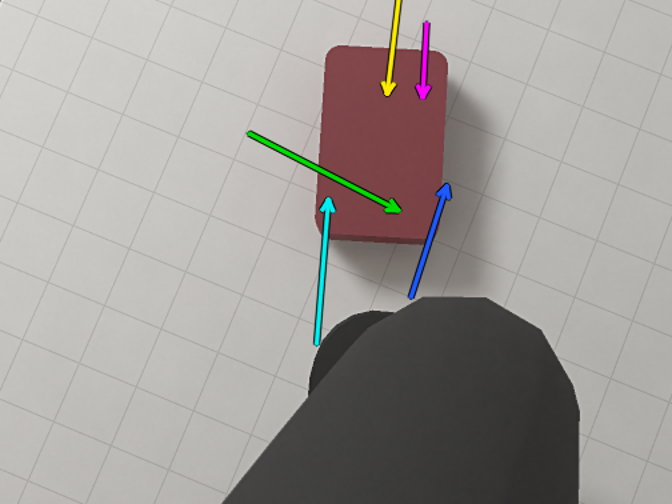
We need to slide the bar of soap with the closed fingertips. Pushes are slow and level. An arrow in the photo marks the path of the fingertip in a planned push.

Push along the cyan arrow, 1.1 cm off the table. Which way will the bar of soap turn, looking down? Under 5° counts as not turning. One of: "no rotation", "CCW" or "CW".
CW
